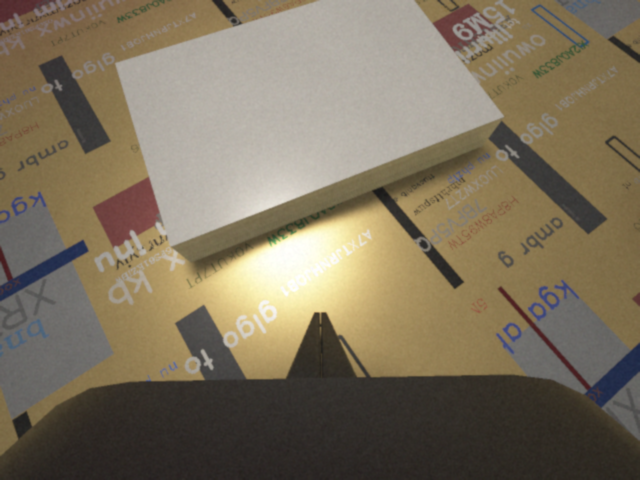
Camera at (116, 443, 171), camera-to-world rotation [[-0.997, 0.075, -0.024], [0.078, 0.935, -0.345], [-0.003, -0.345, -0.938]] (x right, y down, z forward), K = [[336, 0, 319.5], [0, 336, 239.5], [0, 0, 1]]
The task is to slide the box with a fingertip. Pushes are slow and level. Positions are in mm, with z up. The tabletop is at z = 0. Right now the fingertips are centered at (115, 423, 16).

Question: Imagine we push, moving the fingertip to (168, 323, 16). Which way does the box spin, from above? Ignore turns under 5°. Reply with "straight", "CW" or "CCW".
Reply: CW
